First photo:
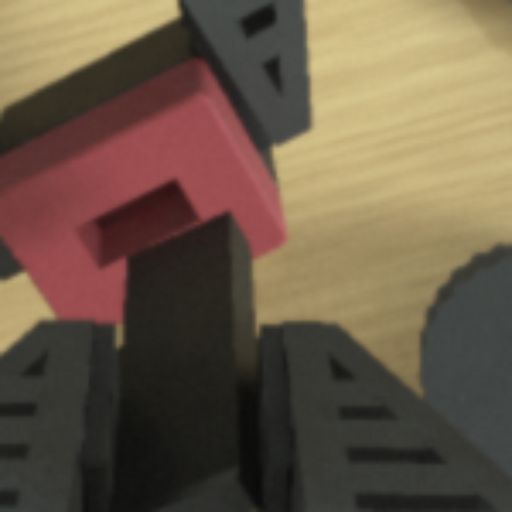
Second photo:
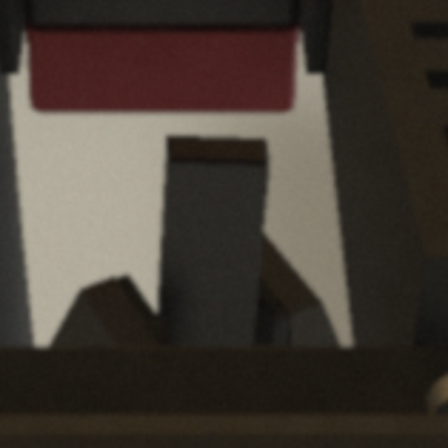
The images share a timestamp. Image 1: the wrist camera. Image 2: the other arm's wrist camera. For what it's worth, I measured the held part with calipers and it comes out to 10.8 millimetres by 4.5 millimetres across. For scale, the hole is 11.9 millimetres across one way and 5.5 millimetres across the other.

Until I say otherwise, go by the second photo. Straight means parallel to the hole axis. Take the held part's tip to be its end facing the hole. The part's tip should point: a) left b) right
a
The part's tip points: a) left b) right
b
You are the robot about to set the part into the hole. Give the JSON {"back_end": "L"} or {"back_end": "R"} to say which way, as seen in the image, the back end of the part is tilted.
{"back_end": "L"}
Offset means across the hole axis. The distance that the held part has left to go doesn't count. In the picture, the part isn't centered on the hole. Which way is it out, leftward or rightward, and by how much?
Rightward, 6 mm
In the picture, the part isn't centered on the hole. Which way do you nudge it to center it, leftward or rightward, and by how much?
Leftward, 6 mm
